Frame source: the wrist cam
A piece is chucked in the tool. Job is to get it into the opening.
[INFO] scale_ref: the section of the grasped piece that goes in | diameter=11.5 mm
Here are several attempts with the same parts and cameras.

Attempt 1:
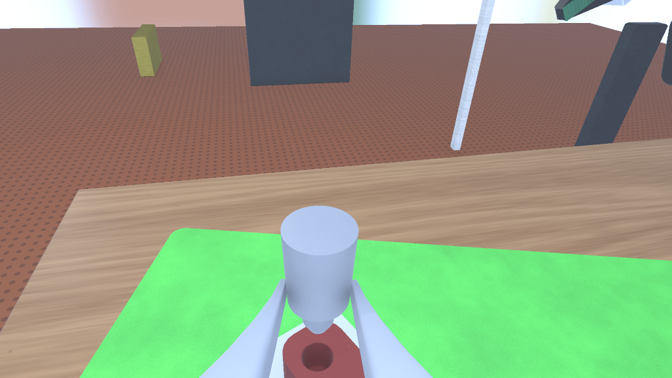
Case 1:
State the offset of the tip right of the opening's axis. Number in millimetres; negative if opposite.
0.0

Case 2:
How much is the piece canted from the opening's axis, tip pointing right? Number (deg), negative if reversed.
0

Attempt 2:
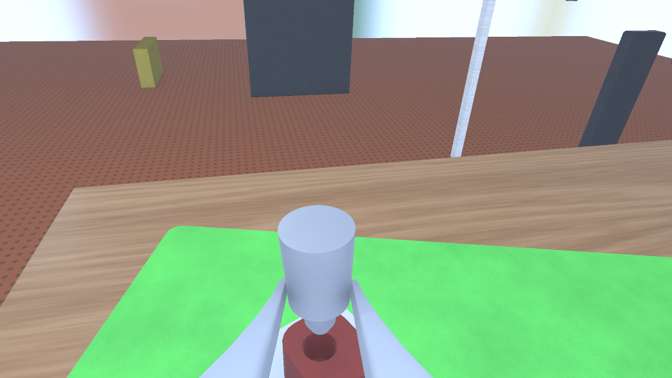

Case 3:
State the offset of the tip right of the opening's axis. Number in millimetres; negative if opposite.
0.0

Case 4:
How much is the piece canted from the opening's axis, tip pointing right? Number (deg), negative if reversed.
+2

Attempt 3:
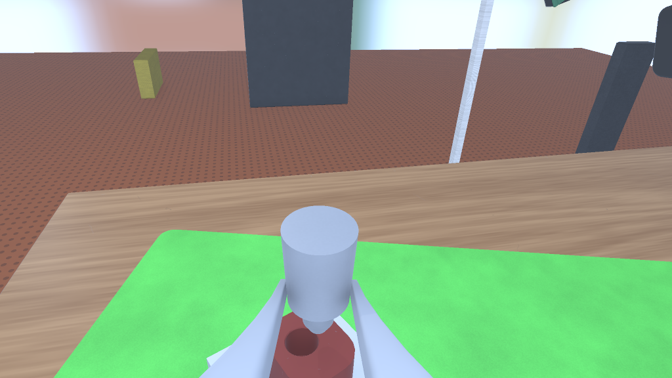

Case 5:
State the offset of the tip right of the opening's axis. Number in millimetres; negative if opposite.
+6.0

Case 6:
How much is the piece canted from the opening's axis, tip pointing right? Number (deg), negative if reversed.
0

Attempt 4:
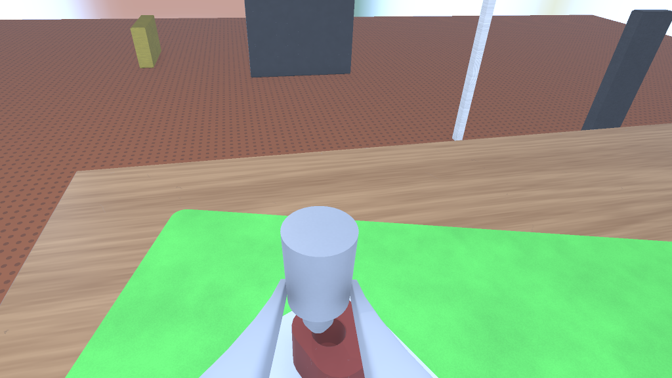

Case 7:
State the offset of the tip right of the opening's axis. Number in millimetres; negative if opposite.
-4.2

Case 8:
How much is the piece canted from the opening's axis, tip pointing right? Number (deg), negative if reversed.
0

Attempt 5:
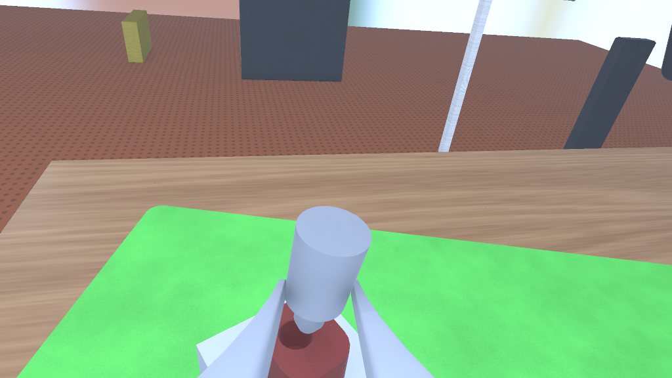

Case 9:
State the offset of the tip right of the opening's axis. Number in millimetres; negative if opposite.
+3.7

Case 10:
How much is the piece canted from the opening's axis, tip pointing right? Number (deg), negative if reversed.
-7
